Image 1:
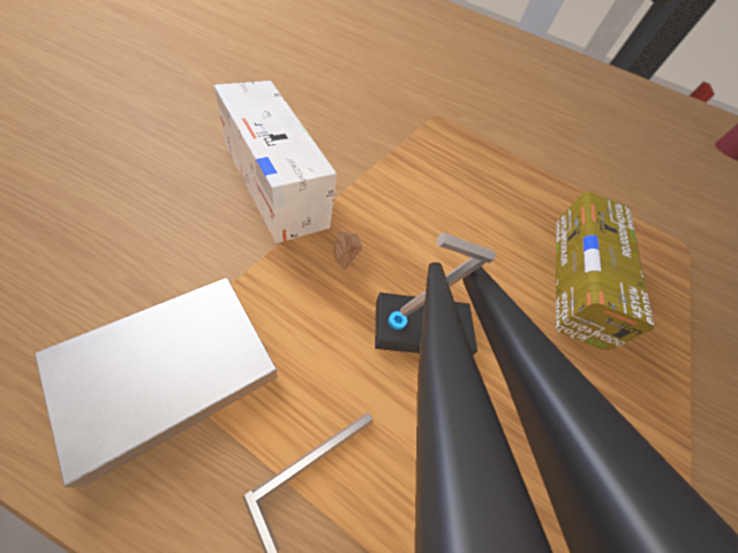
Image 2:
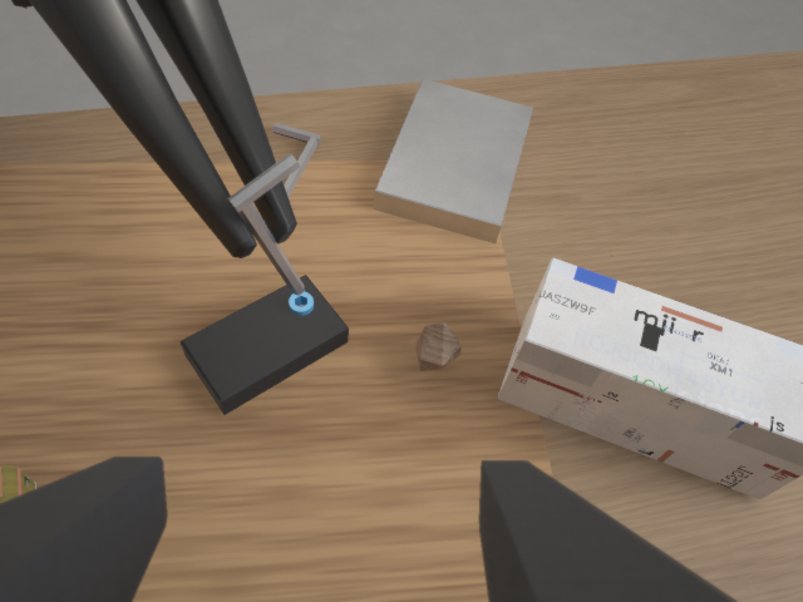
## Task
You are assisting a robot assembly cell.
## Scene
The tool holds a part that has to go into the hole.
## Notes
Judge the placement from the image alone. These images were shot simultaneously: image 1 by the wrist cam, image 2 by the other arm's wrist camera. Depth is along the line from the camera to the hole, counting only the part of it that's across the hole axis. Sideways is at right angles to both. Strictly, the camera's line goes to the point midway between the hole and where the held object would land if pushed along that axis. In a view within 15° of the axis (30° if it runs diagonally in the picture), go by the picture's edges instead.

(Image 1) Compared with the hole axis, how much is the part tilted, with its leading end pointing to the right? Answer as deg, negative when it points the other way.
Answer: -15
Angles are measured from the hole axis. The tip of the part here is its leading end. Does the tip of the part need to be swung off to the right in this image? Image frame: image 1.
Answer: Yes.
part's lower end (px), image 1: [403, 312]
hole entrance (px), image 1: [398, 319]
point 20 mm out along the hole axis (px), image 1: [407, 303]
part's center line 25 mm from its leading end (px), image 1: [428, 294]
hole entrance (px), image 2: [301, 301]
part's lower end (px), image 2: [298, 289]
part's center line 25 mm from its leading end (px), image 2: [279, 261]
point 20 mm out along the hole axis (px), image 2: [299, 275]
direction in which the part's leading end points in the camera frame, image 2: [0.17, 0.44, 0.88]
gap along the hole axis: 10 mm
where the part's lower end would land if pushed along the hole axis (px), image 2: [299, 302]
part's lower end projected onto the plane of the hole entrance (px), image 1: [399, 319]
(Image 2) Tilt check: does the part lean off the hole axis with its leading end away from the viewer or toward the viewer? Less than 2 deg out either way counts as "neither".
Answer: away
